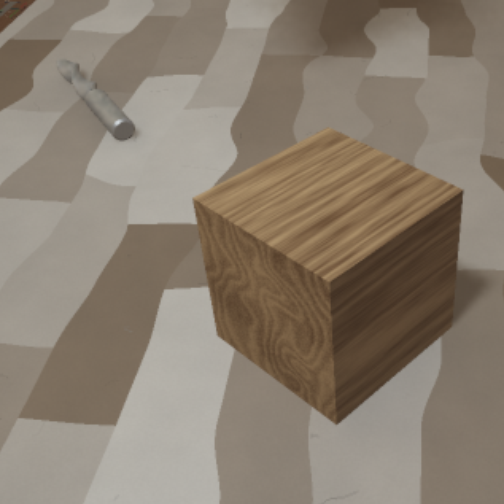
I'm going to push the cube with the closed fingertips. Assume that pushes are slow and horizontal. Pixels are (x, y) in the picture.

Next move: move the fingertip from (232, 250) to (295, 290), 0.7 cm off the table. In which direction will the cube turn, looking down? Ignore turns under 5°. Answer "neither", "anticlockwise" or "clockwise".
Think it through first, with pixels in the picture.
In the picture, it goes mostly right.
The center of mass is at (332, 267). Projected to the push's height, it's at (334, 316).
The push's line passes through the center of mass.
Pushing right, through the center of mass, slides it with almost no turn.
Answer: neither
